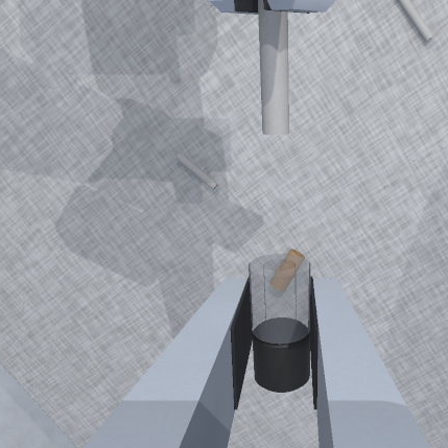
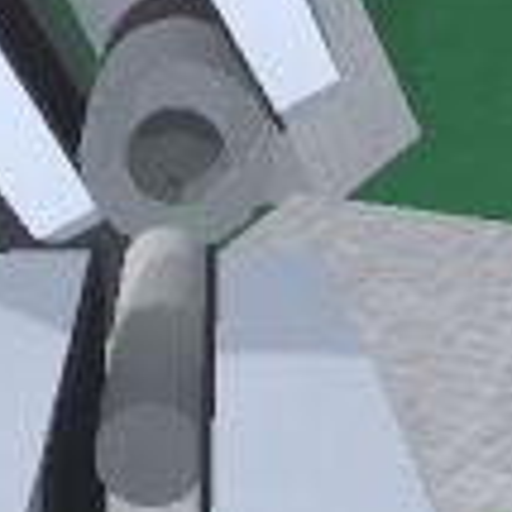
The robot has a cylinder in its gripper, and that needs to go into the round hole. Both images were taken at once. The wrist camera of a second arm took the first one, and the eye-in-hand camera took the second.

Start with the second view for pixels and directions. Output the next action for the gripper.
It's lined up and straight, so guide it straight in.
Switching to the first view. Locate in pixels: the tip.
[275, 133]
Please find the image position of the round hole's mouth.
[279, 264]
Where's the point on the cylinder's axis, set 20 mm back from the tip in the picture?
[273, 23]
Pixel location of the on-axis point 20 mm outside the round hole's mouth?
[277, 179]
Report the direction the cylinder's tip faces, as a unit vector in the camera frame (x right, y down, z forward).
[0.01, 0.89, 0.46]
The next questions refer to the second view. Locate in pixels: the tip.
[167, 268]
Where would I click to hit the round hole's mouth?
[176, 156]
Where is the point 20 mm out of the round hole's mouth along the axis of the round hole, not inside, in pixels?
[169, 227]
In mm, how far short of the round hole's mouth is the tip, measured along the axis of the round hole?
29.6 mm
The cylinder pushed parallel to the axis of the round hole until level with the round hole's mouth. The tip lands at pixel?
[178, 156]
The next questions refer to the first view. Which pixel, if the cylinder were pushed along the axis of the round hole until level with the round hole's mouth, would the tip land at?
[279, 264]
